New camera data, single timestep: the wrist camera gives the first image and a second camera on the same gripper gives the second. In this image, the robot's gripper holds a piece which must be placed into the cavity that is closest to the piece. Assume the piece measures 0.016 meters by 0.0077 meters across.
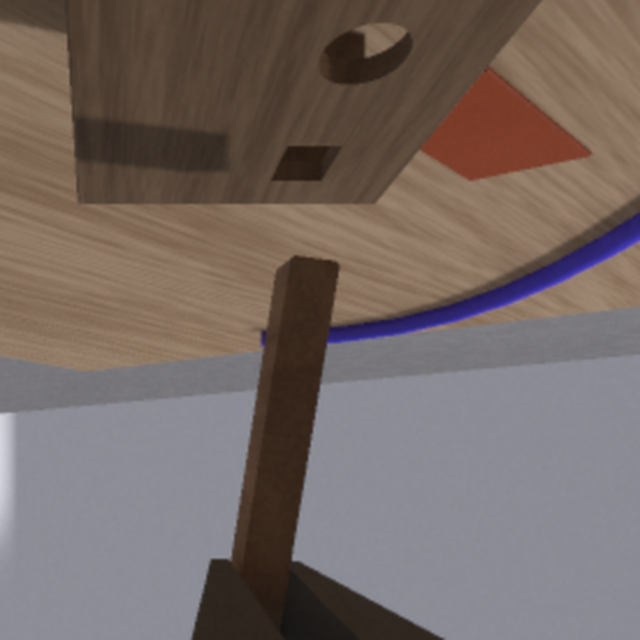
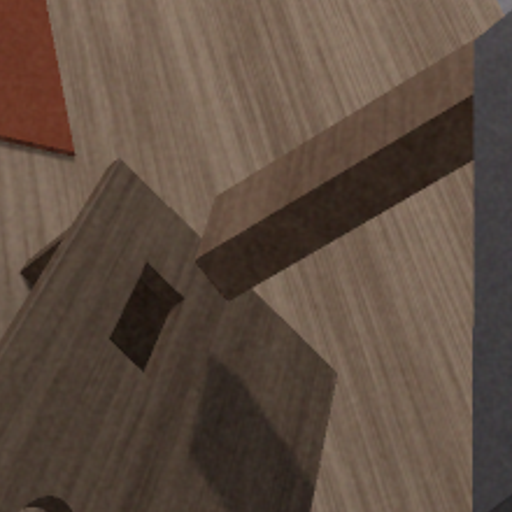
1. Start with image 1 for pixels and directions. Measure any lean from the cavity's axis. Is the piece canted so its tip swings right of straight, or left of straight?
Right

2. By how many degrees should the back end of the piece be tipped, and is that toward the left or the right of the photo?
9°, toward the right.

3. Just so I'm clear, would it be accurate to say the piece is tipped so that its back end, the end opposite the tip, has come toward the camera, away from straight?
No

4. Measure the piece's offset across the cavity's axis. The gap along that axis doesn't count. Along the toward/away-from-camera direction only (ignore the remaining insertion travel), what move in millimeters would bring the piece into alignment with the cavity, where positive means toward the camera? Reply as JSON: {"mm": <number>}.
{"mm": 3.4}

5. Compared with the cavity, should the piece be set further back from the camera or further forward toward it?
Further forward

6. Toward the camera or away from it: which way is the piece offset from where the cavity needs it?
Away
